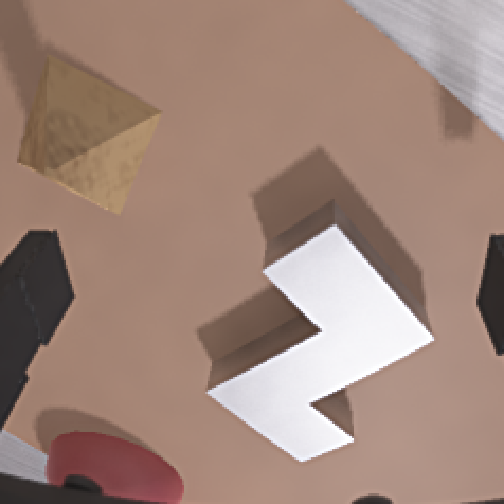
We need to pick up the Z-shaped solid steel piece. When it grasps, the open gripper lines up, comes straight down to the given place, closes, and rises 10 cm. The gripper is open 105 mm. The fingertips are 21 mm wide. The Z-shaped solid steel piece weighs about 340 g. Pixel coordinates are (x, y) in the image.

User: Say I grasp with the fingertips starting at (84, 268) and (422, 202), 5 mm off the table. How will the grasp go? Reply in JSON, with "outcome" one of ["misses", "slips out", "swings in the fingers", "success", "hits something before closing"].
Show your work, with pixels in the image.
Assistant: Way in: clear.
The fingers overlap it by 9 mm from their tips.
They meet a corner or a slope.
That's too steep for friction to hold.
Answer: {"outcome": "slips out"}
